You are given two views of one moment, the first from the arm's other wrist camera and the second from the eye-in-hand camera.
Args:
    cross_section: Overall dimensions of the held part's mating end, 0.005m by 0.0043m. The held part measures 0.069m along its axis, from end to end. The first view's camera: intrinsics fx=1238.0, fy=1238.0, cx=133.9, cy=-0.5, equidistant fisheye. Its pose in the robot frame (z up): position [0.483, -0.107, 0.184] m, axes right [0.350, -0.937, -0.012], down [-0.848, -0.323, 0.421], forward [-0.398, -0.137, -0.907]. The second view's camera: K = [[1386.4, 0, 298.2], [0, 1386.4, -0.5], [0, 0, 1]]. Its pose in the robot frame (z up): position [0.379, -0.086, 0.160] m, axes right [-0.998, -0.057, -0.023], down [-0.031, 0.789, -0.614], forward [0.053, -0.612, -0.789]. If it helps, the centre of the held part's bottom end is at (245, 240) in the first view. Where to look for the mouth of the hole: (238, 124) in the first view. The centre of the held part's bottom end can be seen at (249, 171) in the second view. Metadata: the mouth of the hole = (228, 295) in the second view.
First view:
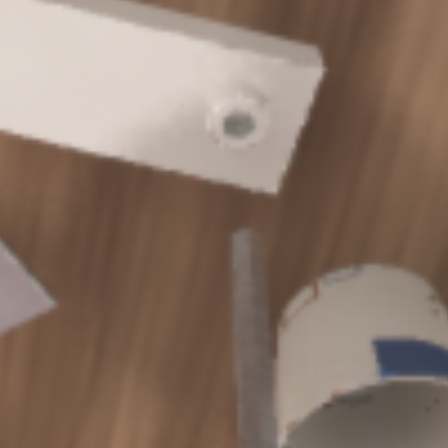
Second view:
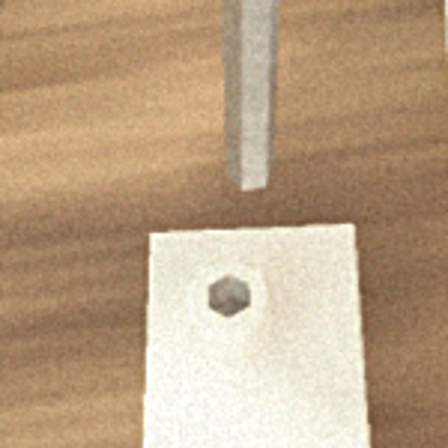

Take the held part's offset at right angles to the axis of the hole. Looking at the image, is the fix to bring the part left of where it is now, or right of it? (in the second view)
The fix is to bring it left.
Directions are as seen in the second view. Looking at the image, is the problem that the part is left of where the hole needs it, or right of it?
It's right of it.
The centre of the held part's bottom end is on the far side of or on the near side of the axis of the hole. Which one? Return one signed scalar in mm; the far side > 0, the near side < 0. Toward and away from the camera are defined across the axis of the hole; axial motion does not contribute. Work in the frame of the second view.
0
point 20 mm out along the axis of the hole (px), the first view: (246, 194)
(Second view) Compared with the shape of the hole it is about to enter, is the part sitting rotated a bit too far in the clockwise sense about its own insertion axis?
Yes
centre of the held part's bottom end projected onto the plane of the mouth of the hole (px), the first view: (235, 145)
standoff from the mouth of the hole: 26 mm
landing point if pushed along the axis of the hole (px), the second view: (261, 289)
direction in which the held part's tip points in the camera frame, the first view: [0.03, -0.47, 0.88]
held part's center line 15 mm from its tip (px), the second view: (250, 86)
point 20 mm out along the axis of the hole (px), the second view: (216, 209)
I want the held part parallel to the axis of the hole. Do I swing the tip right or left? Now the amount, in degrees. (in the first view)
1 degree left
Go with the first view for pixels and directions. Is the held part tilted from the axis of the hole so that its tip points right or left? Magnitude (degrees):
1 degree right
